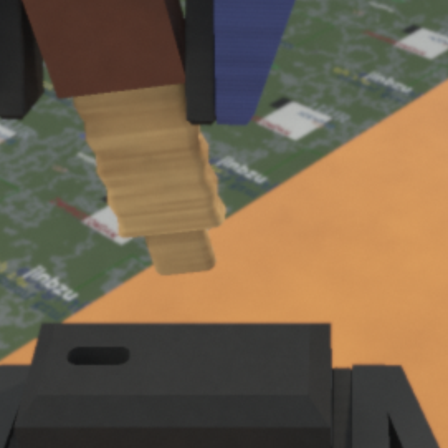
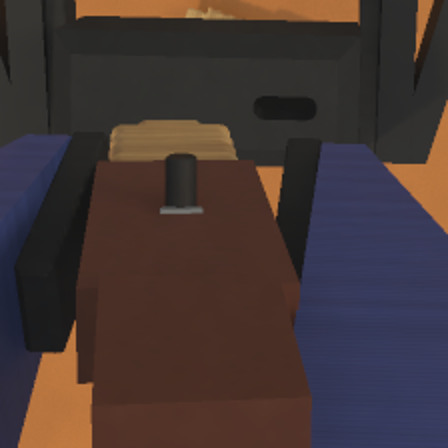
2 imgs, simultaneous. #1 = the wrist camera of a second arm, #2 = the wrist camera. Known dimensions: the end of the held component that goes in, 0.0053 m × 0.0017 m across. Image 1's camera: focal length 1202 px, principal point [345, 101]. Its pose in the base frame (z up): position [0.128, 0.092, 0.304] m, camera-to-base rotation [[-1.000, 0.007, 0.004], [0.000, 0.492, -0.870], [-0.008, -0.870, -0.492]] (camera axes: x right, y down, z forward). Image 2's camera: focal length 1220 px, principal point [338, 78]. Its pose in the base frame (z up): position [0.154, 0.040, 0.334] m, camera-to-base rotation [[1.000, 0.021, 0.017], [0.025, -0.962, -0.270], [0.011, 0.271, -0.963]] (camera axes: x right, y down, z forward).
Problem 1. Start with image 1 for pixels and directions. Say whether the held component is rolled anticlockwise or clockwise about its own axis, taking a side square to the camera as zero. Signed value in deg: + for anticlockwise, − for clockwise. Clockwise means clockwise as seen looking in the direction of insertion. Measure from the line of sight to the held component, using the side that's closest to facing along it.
-18
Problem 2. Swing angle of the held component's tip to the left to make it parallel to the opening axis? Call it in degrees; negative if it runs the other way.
+8
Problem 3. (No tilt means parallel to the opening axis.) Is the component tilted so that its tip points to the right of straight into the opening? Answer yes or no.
yes
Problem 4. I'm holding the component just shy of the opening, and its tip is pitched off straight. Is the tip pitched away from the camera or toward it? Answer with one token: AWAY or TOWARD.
TOWARD
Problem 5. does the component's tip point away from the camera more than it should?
no
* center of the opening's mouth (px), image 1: [98, 355]
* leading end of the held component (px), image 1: [186, 266]
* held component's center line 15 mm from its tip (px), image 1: [142, 126]
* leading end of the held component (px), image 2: [169, 129]
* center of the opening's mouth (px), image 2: [285, 108]
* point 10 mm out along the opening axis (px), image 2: [280, 128]
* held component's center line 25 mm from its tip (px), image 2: [177, 215]
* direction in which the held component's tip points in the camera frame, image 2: [-0.15, -0.16, 0.97]
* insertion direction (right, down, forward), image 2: [-0.01, -0.14, 0.99]
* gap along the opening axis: 11 mm
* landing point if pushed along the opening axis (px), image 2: [186, 107]
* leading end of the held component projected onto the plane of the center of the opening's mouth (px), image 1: [196, 354]
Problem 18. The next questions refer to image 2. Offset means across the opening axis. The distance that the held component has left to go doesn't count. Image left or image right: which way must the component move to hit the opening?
Image right
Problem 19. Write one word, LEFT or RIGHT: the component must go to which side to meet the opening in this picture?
RIGHT
